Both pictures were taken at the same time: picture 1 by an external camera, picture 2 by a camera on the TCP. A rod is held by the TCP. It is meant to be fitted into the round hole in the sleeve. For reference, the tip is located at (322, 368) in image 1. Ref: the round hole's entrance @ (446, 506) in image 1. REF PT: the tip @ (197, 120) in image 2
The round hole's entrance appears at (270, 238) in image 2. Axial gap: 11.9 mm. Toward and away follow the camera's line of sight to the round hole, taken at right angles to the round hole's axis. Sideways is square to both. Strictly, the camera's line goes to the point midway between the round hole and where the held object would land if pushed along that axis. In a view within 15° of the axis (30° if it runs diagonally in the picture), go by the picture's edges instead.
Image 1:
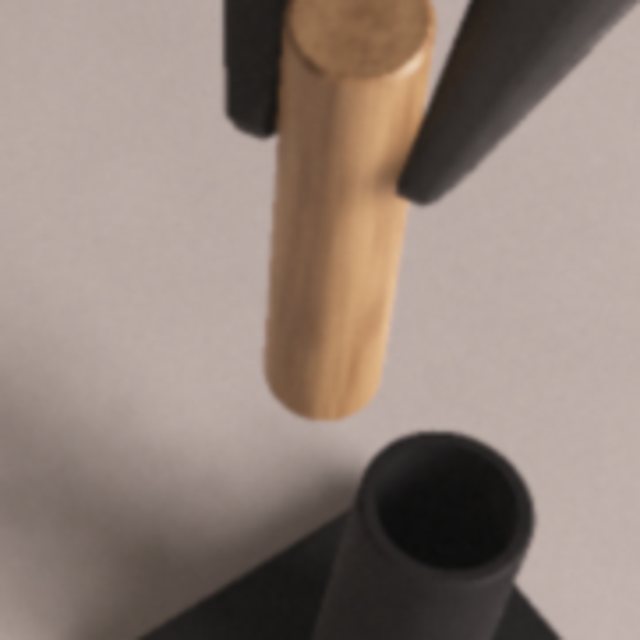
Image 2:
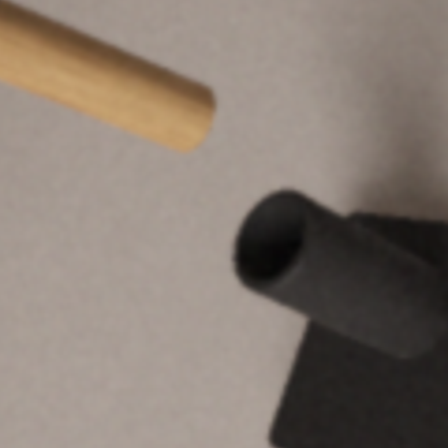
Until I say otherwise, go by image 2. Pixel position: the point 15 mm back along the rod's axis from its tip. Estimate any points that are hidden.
(89, 75)
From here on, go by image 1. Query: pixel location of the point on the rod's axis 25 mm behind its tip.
(336, 234)
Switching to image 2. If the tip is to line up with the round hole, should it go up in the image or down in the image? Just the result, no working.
down
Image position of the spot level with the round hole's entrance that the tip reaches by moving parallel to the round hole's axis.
(264, 158)
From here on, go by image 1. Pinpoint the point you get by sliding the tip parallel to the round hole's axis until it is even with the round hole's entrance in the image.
(302, 444)
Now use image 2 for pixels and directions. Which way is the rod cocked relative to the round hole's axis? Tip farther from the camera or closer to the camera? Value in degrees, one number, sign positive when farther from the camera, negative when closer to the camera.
-8.1
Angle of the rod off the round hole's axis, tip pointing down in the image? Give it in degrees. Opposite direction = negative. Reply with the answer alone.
-6.2
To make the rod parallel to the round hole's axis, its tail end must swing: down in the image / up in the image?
up
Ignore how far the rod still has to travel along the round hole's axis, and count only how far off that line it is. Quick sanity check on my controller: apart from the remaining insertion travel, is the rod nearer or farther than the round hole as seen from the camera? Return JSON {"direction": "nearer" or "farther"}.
{"direction": "farther"}
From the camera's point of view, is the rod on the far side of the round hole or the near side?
The far side
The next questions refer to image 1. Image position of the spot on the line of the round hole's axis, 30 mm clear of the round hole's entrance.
(519, 305)
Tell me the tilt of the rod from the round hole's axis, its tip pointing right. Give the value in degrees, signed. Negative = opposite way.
2.4
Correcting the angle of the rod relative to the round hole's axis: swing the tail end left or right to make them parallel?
right
